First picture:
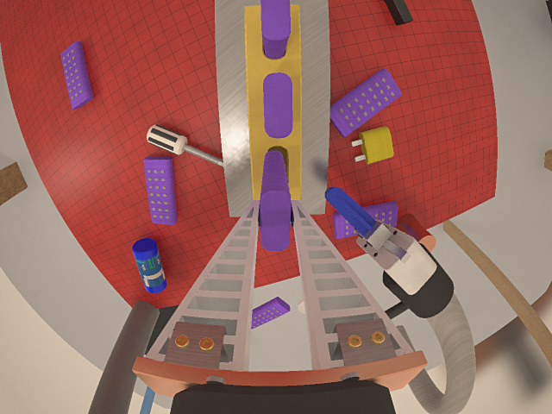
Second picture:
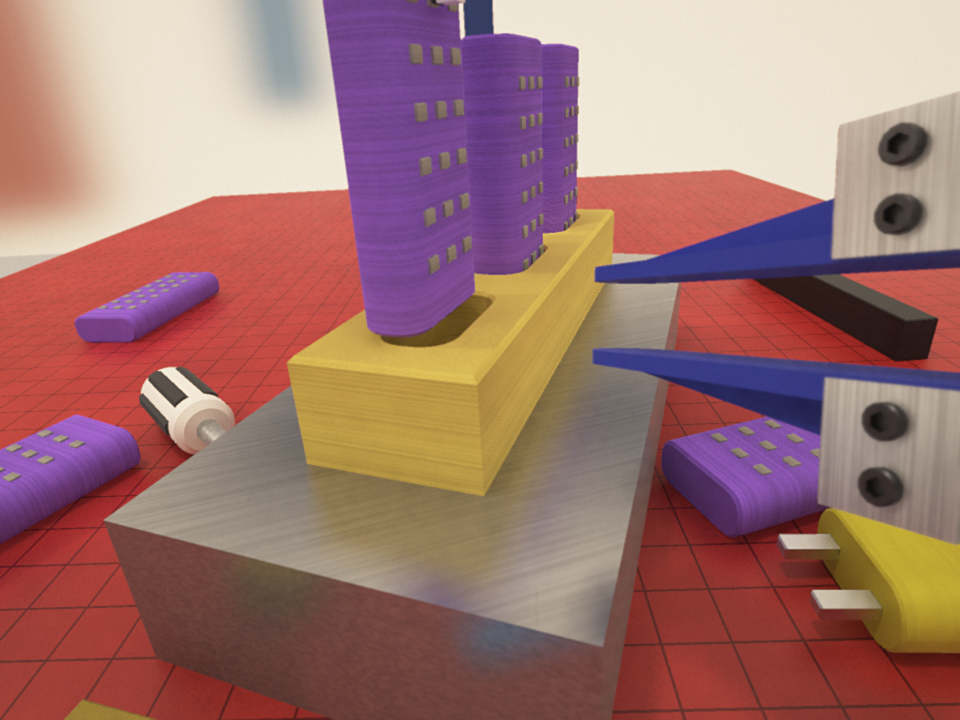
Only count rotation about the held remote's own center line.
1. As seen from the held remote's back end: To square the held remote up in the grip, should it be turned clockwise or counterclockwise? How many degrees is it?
0 degrees
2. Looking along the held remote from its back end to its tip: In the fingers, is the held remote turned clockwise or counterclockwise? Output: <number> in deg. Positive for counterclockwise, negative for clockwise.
0
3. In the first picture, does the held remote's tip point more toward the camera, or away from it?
Away
